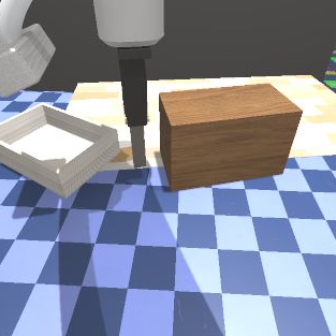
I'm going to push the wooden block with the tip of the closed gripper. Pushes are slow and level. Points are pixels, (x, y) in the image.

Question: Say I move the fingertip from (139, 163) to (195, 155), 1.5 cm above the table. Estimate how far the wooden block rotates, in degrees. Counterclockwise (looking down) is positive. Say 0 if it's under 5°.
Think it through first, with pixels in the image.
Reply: In the image, it goes mostly right.
The center of mass is at (222, 134). Projected to the push's height, it's at (220, 151).
The push's line passes through the center of mass.
Pushing right, through the center of mass, slides it with almost no turn.
Answer: 0
